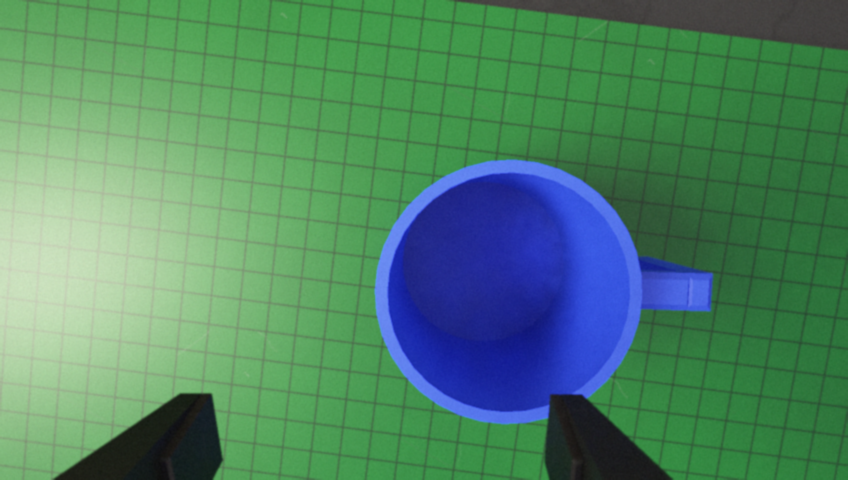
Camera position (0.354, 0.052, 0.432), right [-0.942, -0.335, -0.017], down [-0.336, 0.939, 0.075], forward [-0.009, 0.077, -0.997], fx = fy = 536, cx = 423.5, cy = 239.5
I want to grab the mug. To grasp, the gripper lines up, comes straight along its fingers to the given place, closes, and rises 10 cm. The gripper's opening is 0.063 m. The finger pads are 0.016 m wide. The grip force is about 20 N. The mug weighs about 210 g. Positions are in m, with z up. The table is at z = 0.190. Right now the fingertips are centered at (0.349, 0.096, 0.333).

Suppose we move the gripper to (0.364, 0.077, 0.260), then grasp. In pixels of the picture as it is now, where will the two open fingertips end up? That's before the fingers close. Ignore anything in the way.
(280, 262) and (474, 262)

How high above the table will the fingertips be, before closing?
0.070 m

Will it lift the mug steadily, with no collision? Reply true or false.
true
